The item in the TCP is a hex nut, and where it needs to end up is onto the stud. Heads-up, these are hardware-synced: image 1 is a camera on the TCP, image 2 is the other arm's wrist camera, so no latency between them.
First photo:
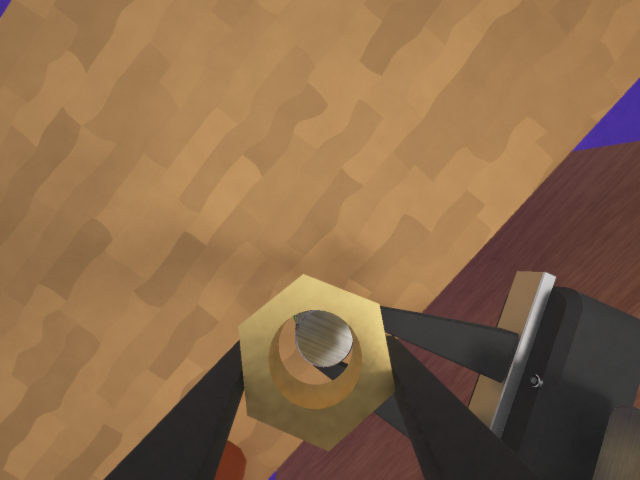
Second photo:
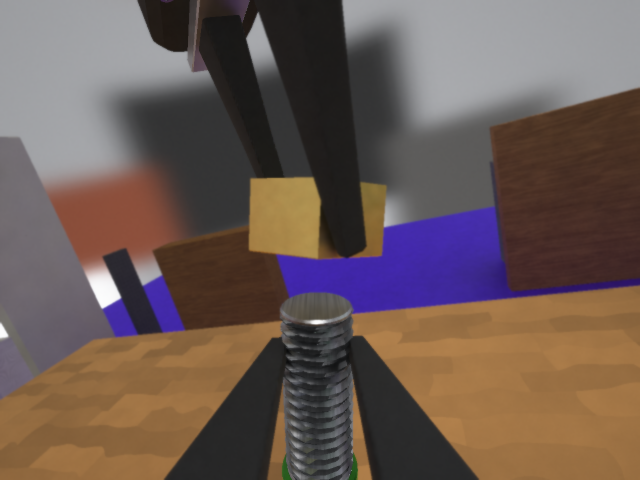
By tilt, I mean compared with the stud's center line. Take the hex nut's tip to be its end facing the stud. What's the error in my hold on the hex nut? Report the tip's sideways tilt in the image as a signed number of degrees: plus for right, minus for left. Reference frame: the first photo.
4°
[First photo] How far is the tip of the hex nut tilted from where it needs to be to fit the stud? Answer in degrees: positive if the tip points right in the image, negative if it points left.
+4°
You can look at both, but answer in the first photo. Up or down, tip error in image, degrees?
Down 6°
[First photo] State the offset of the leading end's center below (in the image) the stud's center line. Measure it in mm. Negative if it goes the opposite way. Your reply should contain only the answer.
-2
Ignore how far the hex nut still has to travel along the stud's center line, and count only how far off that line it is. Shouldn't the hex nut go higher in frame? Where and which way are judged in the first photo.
No
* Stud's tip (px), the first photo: (325, 337)
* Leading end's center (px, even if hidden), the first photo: (315, 344)
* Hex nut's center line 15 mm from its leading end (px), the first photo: (315, 353)
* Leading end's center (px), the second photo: (314, 248)
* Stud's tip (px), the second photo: (316, 304)
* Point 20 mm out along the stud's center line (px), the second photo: (314, 243)
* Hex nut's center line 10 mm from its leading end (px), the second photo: (316, 218)
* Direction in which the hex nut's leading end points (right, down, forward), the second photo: [-0.05, 1.00, 0.08]
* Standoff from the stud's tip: 17 mm
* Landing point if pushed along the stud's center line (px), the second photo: (315, 298)
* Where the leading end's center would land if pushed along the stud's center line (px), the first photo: (312, 332)
